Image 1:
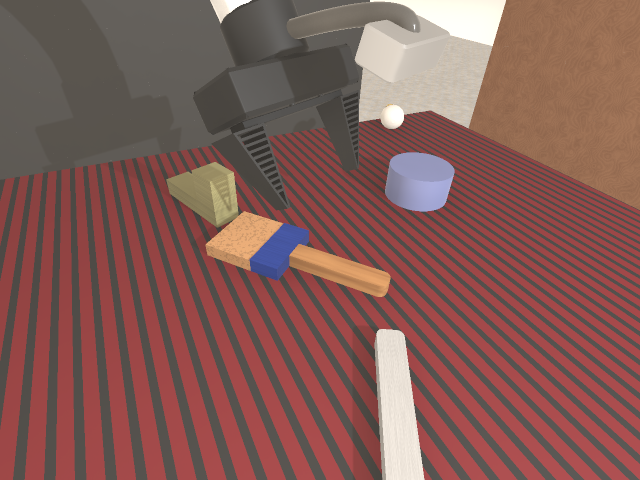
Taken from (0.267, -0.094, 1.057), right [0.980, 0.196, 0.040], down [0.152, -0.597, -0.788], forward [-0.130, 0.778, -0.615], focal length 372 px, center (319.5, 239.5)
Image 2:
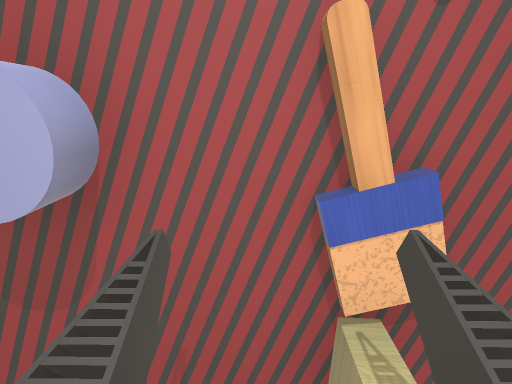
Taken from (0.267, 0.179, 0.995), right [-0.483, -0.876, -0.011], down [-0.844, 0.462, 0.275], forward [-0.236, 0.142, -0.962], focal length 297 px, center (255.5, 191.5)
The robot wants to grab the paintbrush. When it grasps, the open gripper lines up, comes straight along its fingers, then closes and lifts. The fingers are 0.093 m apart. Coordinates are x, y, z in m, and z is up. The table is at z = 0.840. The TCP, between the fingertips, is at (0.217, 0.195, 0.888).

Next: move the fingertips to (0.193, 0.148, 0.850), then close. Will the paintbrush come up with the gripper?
Yes.

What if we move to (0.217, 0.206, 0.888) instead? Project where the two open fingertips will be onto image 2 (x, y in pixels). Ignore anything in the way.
(145, 253) and (376, 253)

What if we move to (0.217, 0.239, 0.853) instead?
(117, 249) and (292, 250)
